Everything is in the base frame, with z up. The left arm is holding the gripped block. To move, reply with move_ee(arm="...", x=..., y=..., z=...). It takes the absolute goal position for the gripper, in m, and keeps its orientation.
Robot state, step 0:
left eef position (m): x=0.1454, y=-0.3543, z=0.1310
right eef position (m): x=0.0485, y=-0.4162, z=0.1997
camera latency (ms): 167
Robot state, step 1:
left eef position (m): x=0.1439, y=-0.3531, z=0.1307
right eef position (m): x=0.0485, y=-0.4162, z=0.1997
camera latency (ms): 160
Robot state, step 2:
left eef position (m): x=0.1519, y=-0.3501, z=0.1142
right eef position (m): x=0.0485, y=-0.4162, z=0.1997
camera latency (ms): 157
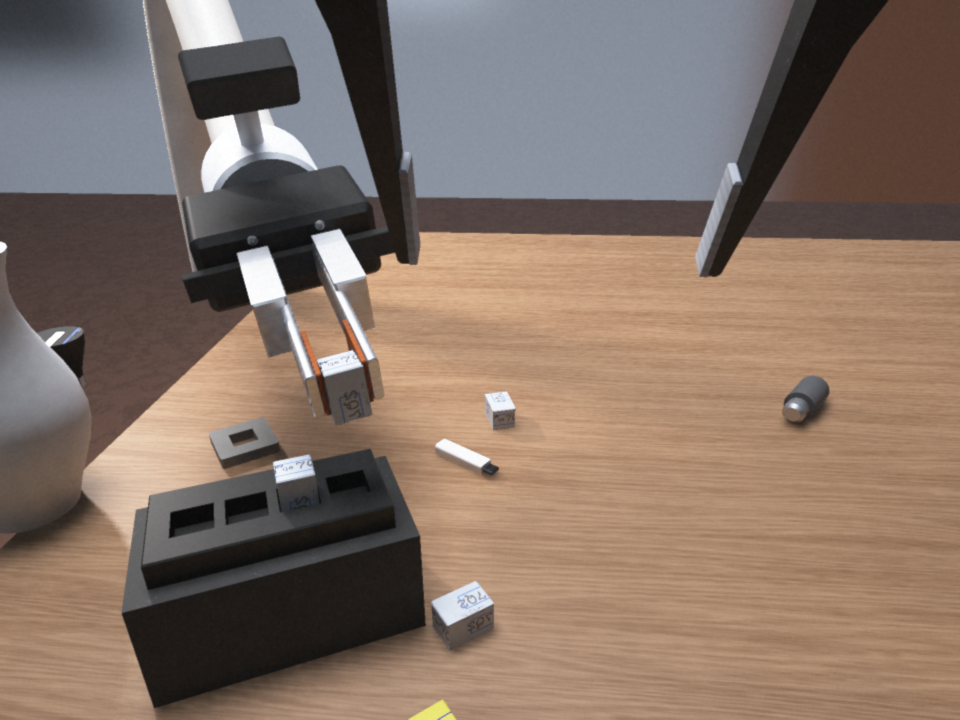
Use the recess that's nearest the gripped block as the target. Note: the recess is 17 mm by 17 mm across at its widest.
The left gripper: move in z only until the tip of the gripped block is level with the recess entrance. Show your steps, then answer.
Now at x=0.1519, y=-0.3501, z=0.1142
Move by x=0.0000, y=0.0000, z=-0.0359
x: 0.1519 + 0.0000 = 0.1519
y: -0.3501 + 0.0000 = -0.3501
z: 0.1142 - 0.0359 = 0.0783
Answer: move_ee(arm="left", x=0.1519, y=-0.3501, z=0.0783)

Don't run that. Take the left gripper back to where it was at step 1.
move_ee(arm="left", x=0.1439, y=-0.3531, z=0.1307)
